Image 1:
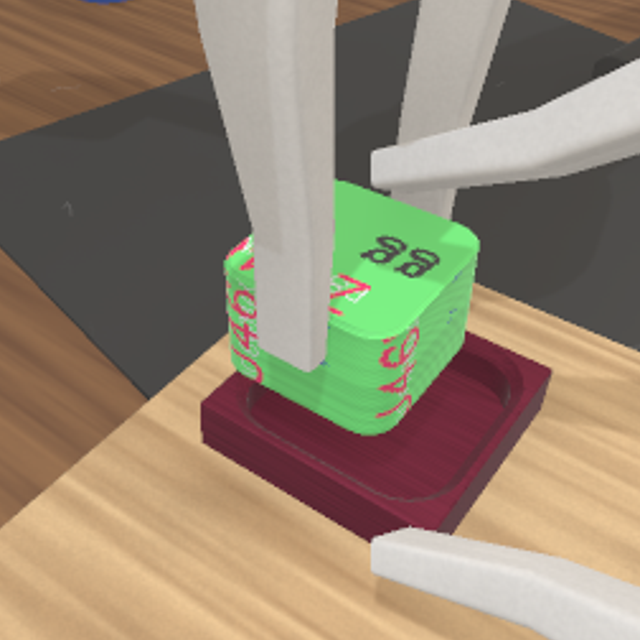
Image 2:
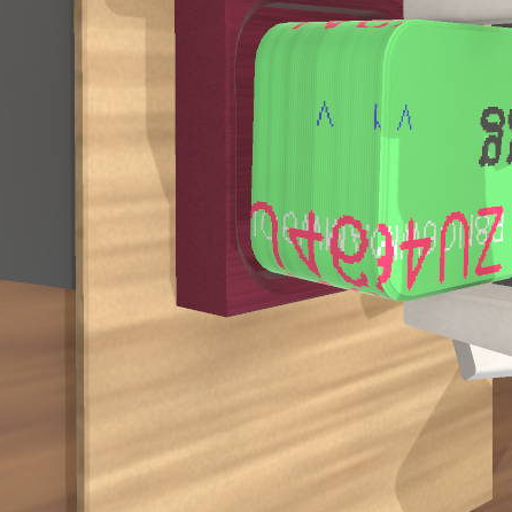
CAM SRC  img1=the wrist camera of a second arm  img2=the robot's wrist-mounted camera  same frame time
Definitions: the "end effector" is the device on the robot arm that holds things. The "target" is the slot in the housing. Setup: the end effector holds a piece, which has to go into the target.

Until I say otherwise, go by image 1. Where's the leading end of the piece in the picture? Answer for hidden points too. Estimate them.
(347, 349)

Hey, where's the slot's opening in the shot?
(380, 384)

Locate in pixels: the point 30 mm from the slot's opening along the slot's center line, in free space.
(399, 250)

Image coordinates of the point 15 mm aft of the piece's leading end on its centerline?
(350, 285)

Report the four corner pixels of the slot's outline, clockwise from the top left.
(226, 398), (347, 287), (528, 370), (424, 509)

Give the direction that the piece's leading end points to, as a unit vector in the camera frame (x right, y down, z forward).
[0.04, 0.75, 0.66]

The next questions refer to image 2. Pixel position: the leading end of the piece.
(335, 144)

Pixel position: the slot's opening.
(341, 138)

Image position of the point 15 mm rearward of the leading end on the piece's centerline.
(419, 152)

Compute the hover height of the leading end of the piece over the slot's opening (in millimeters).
5.0

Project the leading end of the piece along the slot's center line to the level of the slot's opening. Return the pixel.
(308, 143)

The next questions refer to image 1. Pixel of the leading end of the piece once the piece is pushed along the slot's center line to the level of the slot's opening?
(345, 369)

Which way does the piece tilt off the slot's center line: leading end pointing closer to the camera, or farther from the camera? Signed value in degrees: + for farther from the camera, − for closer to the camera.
1

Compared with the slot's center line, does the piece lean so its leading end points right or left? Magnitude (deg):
2° right

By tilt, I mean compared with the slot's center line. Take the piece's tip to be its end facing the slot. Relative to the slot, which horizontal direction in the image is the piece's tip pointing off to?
Right

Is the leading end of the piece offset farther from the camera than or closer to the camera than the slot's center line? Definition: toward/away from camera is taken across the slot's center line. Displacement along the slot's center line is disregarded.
farther

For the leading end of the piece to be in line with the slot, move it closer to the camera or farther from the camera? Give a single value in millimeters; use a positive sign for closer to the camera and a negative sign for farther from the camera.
2.8

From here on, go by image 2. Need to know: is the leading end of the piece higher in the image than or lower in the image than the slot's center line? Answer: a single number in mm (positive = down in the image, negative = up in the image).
1.0

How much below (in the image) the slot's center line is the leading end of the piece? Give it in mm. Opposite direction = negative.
1.0

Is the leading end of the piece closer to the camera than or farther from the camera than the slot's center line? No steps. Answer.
closer

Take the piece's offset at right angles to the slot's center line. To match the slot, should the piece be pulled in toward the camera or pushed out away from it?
Pushed out
